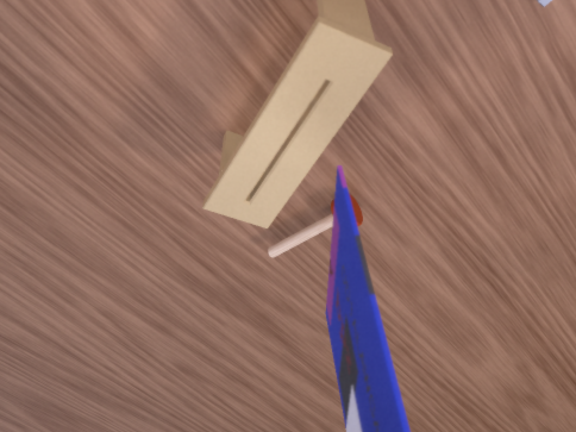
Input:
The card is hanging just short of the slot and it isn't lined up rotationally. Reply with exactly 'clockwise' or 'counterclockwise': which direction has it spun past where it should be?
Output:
counterclockwise
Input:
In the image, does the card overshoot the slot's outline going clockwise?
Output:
No.
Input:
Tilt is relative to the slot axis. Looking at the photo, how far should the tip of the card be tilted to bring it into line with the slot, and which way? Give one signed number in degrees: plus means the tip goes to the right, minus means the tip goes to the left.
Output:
6°
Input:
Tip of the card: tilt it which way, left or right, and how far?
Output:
6° to the right
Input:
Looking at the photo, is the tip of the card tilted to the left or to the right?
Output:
To the left.
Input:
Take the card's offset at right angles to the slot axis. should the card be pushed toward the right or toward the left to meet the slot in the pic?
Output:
toward the left
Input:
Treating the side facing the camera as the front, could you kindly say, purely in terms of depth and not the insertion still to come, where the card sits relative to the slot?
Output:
In front of it
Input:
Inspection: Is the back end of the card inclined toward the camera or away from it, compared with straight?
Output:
The back end is inclined 2° away from the camera.
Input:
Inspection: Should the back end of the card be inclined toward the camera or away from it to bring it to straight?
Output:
The back end should be inclined 2° toward the camera.
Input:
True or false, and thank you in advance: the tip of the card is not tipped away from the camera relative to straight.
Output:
True
